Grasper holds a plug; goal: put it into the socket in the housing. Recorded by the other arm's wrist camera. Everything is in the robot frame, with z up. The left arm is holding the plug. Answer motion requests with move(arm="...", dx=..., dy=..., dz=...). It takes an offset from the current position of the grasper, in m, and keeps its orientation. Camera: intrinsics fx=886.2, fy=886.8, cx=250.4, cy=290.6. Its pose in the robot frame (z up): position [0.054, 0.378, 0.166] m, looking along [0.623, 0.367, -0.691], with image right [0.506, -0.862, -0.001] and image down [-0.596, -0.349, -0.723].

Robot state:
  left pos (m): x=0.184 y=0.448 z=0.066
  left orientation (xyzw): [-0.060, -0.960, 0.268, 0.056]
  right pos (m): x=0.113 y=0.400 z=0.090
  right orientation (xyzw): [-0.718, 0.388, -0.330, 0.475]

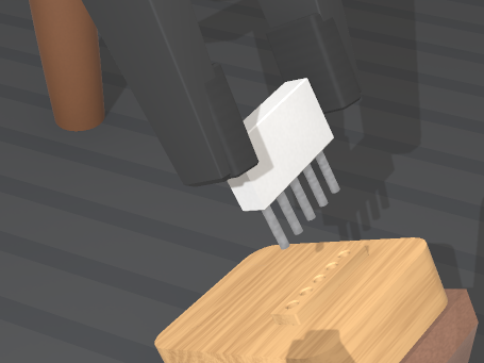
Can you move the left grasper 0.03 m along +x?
move(arm="left", dx=0.030, dy=0.000, dz=0.000)

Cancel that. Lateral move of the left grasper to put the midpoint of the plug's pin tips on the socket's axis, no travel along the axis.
move(arm="left", dx=-0.001, dy=0.003, dz=-0.002)
